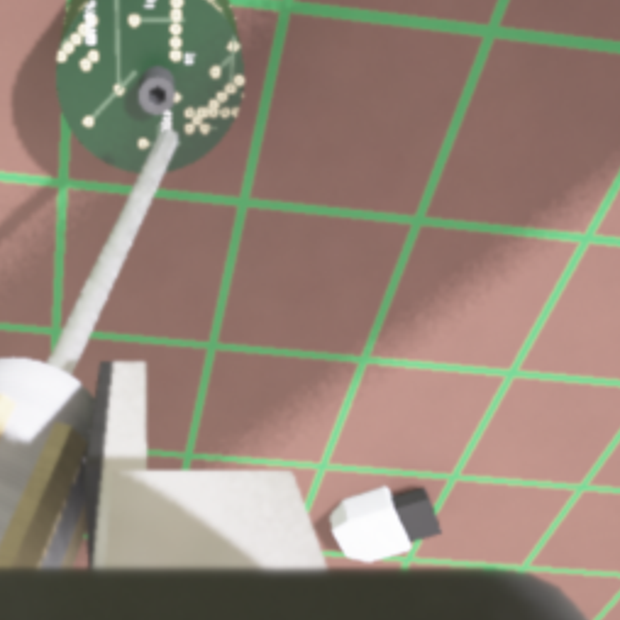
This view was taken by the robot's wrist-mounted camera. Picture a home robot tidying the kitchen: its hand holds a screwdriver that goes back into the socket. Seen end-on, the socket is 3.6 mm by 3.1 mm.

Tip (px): (169, 137)
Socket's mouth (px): (157, 96)
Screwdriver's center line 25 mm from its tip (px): (134, 210)
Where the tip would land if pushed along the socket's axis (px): (167, 101)
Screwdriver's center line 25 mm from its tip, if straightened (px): (172, 212)

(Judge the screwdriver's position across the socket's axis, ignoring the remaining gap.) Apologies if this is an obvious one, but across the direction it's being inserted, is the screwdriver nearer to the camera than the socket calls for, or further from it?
further

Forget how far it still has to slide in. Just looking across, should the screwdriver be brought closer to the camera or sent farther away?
closer

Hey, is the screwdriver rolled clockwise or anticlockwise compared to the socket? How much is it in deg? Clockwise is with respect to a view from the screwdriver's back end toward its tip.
Unclear from this view: probably between 28.0° clockwise and 3.0° anticlockwise. A closer look or another angle would help.

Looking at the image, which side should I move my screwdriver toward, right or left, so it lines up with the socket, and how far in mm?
Left, 1.9 mm

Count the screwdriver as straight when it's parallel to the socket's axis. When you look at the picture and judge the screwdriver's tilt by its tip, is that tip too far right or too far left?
The tip is too far right.

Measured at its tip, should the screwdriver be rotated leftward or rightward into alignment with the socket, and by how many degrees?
Leftward, 13.5°
